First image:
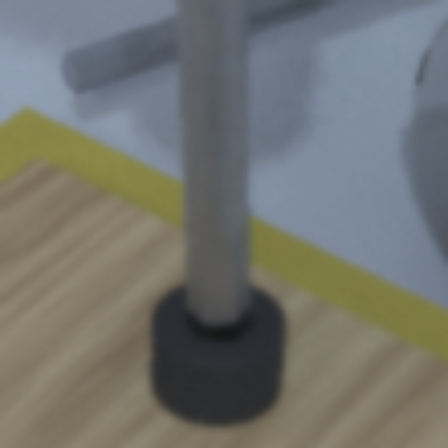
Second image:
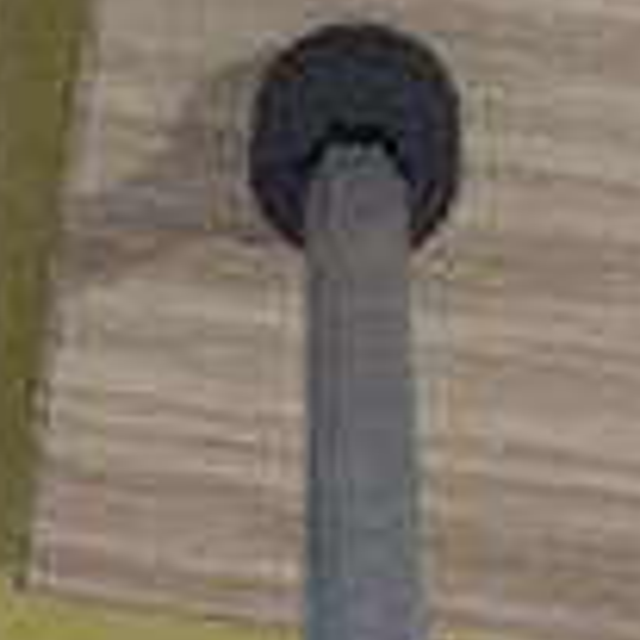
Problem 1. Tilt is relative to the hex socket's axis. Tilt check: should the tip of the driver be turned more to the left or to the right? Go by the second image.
right
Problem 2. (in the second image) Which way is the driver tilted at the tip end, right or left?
Left
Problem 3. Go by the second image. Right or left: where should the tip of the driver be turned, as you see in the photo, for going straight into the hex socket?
right
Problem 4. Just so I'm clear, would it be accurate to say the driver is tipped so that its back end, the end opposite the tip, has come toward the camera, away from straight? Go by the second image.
No
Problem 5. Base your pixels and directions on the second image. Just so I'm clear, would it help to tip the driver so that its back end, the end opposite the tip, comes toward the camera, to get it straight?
Yes
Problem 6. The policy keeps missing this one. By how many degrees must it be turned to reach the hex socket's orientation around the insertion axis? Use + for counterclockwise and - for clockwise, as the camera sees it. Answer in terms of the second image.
-10°
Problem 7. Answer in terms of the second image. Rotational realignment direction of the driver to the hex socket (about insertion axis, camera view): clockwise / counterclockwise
clockwise
